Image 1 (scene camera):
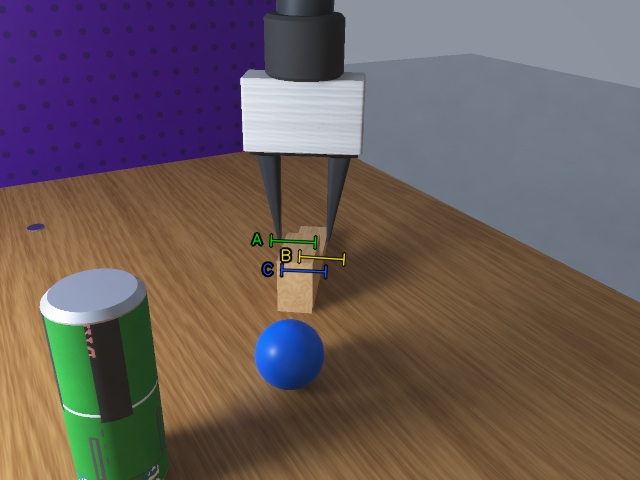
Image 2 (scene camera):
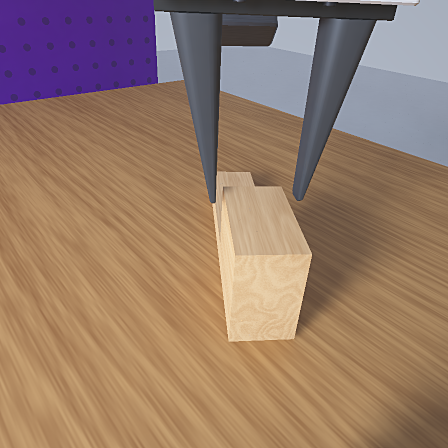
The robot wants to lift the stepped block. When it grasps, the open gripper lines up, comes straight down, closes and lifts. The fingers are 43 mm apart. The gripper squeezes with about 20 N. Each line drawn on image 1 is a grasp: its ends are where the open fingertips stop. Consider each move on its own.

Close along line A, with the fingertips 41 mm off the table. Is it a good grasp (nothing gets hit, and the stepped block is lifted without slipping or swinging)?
No

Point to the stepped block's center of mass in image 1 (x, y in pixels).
[302, 264]

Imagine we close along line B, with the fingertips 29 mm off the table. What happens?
A finger hits the stepped block on the way in.
